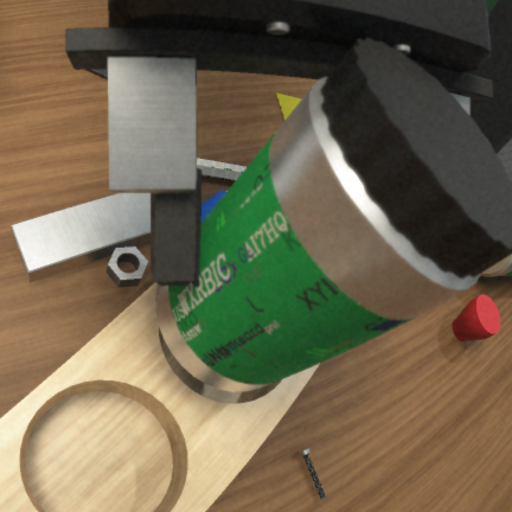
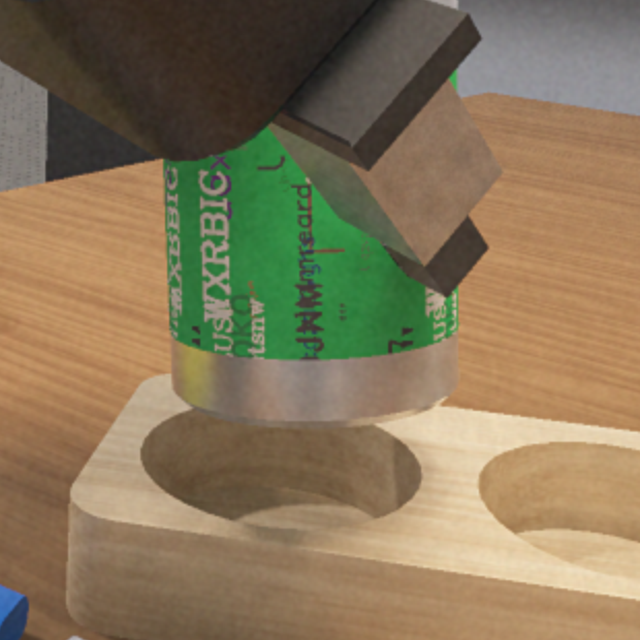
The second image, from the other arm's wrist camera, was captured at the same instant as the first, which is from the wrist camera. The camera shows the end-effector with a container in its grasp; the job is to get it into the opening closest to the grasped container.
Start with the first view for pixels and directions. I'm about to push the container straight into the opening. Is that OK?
Not yet. Swing the container's back end 9 degrees to the left, pivoting on its leading end. Move the container 8.2 mm to the right. Then slide it straight in.
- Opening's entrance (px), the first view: (230, 331)
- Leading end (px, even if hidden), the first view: (227, 314)
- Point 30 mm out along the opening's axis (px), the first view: (261, 302)
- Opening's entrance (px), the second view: (281, 457)
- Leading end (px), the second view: (314, 388)
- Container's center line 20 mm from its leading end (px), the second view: (312, 290)
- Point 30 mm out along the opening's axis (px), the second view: (292, 322)
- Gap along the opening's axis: 18.7 mm
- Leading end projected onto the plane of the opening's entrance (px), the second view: (306, 473)
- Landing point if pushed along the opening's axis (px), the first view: (211, 331)
